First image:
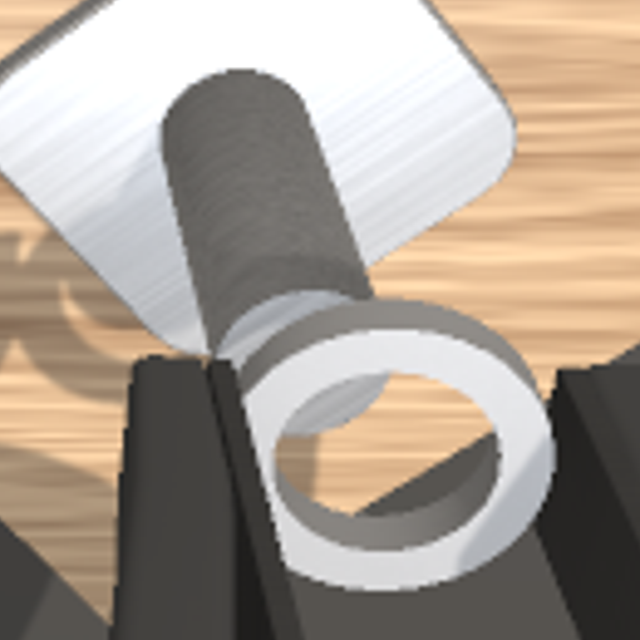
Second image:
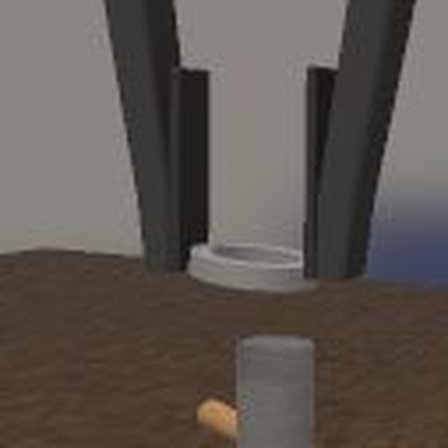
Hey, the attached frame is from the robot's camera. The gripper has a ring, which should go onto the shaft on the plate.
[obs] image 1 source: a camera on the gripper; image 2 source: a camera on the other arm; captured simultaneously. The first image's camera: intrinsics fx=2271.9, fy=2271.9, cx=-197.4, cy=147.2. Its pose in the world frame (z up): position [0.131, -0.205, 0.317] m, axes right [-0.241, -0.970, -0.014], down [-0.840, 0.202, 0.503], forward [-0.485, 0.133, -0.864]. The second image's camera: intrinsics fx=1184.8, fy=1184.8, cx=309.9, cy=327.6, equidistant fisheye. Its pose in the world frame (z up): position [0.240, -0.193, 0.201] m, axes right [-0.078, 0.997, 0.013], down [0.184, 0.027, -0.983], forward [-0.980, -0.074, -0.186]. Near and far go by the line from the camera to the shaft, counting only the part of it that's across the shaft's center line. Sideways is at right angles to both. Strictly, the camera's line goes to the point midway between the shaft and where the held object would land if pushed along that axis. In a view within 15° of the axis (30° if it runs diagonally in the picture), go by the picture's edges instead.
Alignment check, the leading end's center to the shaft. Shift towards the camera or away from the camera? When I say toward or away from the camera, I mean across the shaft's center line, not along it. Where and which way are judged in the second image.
Away

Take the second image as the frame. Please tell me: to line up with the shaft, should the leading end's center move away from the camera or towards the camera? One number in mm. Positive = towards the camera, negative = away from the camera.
-1.9

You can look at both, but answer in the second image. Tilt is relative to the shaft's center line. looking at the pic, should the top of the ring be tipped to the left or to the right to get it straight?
left

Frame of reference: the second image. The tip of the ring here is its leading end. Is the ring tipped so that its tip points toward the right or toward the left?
Its tip points toward the left.

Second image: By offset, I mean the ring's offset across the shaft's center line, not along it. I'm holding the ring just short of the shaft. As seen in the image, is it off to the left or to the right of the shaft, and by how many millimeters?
To the left, 4.3 mm
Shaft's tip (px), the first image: [304, 364]
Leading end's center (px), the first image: [379, 429]
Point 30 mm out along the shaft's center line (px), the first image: [373, 593]
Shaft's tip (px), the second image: [275, 343]
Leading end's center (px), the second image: [254, 278]
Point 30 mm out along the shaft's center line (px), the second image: [276, 195]
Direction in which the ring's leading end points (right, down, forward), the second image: [-0.10, 0.97, 0.22]
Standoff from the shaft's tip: 13.7 mm
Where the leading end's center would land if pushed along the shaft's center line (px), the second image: [253, 345]
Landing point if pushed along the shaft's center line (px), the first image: [347, 334]

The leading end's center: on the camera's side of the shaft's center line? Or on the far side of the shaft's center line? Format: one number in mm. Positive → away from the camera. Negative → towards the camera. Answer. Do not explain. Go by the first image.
-1.9

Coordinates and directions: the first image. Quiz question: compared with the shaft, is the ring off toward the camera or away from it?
Toward it
